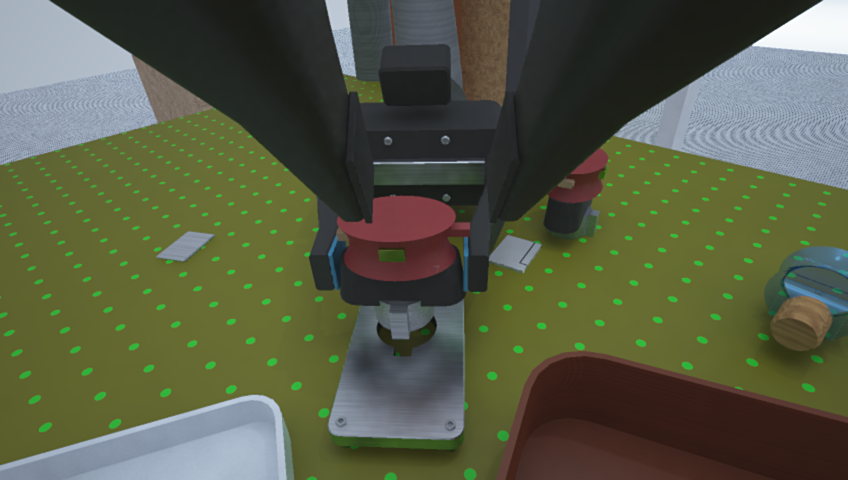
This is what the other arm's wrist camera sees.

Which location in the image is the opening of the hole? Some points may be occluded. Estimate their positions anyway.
(406, 325)
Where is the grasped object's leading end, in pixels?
(405, 311)
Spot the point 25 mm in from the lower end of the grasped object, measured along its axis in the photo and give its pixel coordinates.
(401, 269)
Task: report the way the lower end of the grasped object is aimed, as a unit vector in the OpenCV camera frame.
[0.04, 0.83, 0.56]
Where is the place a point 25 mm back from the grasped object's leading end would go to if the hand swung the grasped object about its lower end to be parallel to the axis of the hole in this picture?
(401, 269)
